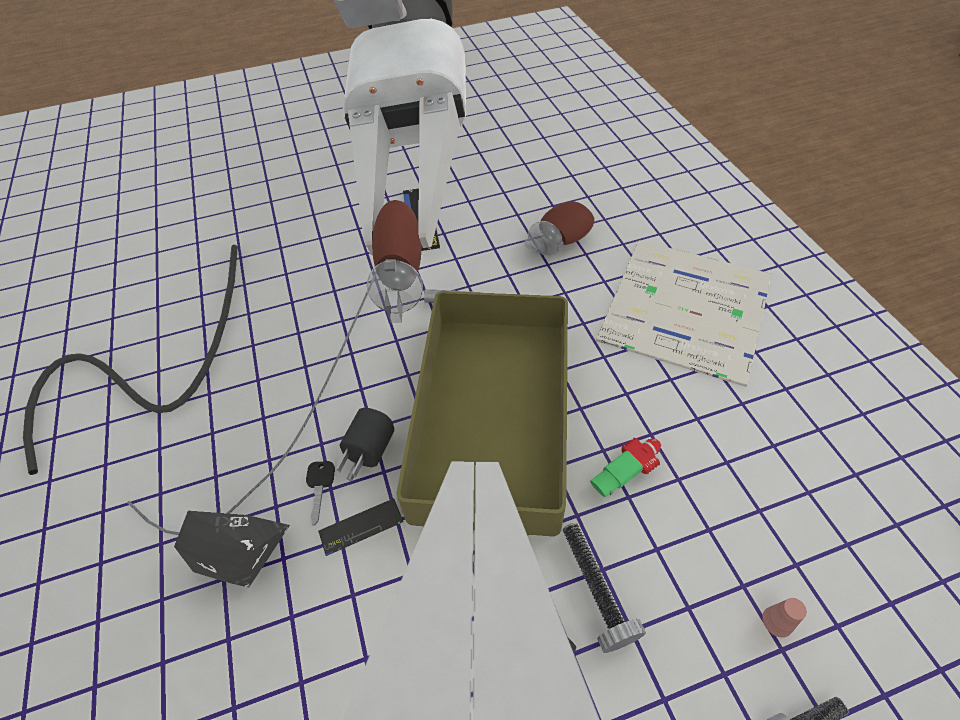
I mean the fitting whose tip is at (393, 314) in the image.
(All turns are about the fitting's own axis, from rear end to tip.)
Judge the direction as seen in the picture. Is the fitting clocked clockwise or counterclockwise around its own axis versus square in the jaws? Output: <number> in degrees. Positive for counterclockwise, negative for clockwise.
-8

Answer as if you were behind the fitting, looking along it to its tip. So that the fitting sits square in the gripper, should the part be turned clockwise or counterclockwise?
Clockwise
